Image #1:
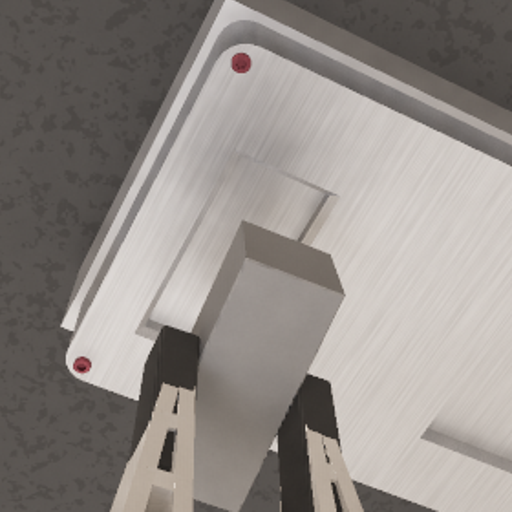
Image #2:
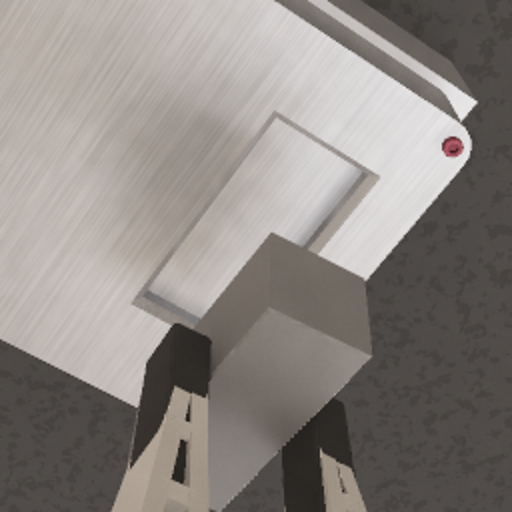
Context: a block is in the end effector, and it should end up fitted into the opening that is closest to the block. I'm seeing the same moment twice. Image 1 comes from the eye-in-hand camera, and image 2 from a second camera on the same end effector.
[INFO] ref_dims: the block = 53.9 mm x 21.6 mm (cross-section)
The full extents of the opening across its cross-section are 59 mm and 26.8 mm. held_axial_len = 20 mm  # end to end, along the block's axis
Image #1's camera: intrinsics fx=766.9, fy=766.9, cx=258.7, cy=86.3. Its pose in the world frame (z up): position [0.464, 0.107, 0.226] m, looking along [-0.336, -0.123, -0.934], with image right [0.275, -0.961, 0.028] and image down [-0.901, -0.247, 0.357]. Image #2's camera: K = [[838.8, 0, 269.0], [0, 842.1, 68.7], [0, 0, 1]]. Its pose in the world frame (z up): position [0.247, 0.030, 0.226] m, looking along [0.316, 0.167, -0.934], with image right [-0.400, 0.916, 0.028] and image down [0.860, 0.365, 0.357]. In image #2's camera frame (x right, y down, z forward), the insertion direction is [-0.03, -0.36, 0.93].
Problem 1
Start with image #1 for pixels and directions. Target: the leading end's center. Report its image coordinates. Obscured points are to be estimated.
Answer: x=238, y=338
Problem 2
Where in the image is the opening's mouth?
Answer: x=234, y=267
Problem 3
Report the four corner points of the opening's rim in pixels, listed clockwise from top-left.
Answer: x=238, y=158, x=330, y=199, x=230, y=364, x=143, y=330
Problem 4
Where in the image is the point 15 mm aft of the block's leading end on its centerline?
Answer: x=240, y=376
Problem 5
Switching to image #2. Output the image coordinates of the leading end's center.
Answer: x=247, y=336
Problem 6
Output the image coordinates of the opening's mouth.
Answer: x=252, y=241
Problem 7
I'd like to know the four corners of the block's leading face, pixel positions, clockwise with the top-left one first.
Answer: x=272, y=232, x=361, y=277, x=225, y=425, x=144, y=390
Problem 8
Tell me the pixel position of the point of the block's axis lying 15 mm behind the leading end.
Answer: x=243, y=397
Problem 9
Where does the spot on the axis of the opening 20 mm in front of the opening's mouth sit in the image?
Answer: x=253, y=291
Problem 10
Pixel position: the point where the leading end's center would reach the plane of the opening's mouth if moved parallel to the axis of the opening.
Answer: x=246, y=250
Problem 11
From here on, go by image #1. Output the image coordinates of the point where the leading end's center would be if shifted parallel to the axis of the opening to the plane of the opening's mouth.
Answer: x=238, y=259
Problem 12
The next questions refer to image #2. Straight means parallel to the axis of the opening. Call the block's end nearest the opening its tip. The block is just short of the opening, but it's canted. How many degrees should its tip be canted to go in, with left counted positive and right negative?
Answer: +3°
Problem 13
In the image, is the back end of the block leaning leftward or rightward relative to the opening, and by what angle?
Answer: Leftward, 3°
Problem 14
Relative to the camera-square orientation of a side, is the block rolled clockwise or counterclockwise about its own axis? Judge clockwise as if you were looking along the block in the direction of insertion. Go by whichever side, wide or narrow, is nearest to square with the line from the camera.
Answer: Clockwise
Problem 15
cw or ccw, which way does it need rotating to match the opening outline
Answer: cw
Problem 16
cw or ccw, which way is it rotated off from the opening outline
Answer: ccw
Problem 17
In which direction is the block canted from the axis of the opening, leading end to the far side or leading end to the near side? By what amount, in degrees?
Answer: 9 deg to the near side
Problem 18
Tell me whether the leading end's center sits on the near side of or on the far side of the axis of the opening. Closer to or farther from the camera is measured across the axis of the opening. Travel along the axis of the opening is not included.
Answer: Far side
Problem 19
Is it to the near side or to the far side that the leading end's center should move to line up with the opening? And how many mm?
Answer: 2.4 mm to the near side
